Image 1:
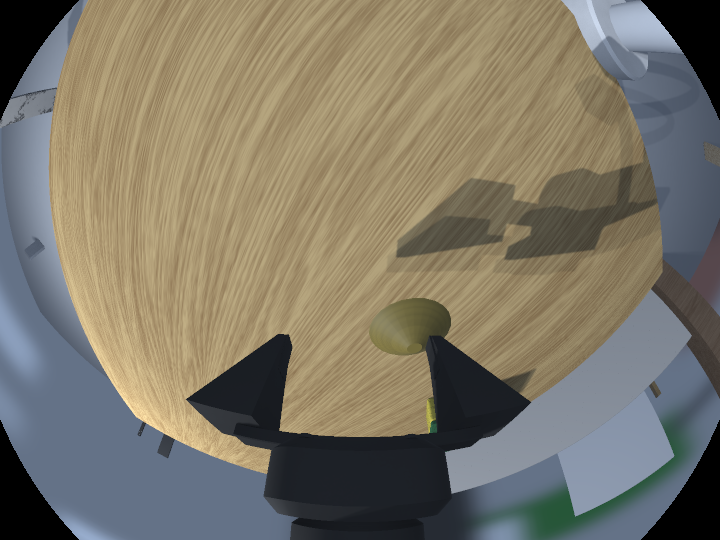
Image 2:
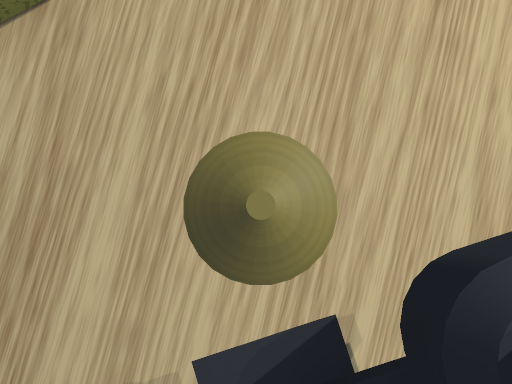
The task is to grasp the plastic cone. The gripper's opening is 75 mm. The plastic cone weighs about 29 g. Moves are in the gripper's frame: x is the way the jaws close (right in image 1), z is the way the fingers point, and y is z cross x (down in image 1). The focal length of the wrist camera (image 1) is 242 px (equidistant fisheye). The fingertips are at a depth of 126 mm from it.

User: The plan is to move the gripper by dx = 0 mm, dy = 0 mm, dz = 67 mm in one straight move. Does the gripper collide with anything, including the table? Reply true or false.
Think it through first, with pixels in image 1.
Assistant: Path of the gripper's tip: (359, 343) to (359, 274)
Height above the table: 55 mm to -12 mm
After 56 mm, a finger hits the table at (306, 276).
Answer: true

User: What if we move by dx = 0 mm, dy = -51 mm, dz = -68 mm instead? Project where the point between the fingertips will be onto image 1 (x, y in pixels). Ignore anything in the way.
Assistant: (358, 433)

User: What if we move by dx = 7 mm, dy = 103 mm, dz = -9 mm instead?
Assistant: (366, 426)

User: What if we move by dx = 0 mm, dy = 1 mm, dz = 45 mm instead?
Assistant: (359, 293)
